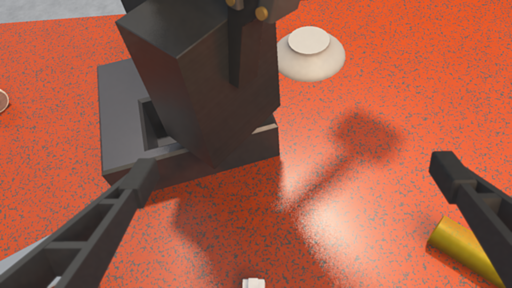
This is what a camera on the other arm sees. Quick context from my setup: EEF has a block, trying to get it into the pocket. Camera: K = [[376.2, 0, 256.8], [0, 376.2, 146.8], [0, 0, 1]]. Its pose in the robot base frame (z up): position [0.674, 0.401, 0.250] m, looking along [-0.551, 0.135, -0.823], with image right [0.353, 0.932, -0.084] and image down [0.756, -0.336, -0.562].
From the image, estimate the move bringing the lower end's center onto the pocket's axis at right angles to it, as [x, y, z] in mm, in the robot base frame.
[-23.4, -18.6, 0.0]

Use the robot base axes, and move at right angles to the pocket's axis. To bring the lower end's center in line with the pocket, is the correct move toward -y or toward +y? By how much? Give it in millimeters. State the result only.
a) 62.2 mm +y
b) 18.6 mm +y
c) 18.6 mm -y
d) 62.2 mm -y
c

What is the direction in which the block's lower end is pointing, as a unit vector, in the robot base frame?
[0.02, 0.00, -1.00]

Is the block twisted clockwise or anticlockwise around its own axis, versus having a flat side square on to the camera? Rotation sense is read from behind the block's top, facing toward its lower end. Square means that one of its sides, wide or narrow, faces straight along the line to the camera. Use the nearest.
Anticlockwise

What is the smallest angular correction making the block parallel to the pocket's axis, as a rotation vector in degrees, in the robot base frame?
[0, 1, 0]

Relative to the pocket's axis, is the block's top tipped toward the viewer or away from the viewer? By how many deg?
1° away

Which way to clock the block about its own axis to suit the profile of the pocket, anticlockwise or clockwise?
Clockwise

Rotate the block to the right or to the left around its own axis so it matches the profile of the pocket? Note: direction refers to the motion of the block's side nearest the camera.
Left

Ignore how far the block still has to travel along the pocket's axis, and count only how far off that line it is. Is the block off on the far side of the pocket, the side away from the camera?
No
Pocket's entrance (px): (188, 111)
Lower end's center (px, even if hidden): (224, 120)
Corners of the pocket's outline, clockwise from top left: (140, 100), (225, 78), (239, 122), (147, 148)
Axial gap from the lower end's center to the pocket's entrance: 7.7 mm
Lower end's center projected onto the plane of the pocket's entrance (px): (226, 128)
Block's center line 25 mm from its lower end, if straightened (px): (217, 92)
